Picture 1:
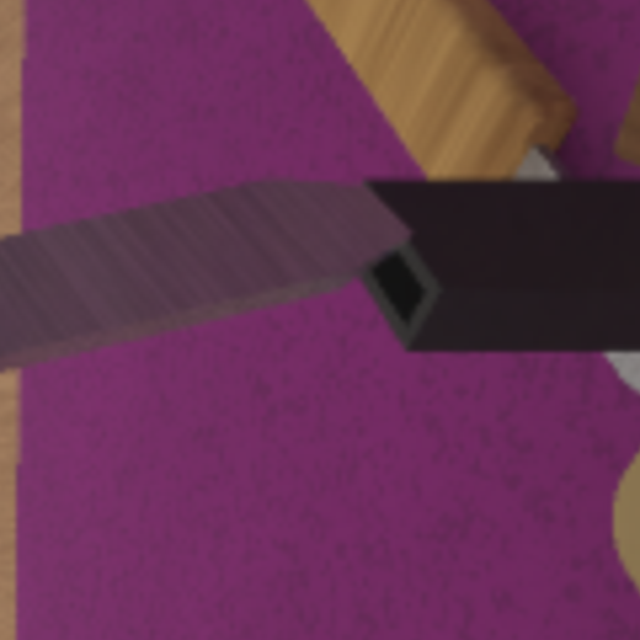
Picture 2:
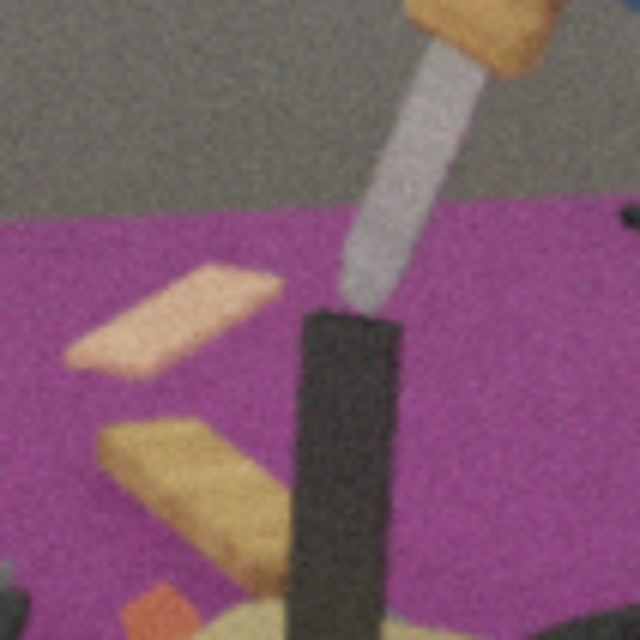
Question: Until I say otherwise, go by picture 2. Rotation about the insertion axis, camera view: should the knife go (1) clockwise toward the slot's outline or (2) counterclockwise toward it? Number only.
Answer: 2

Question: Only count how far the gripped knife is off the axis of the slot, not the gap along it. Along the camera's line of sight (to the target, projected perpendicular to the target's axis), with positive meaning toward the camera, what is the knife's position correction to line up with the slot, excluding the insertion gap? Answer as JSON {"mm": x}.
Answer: {"mm": 4.1}

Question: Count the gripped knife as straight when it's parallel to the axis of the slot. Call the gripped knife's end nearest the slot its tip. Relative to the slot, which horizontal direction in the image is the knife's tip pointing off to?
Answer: Left

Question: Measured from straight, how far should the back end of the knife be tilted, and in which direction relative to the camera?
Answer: 7°, away from the camera

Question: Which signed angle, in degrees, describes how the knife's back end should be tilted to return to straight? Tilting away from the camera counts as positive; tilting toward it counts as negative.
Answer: +7°
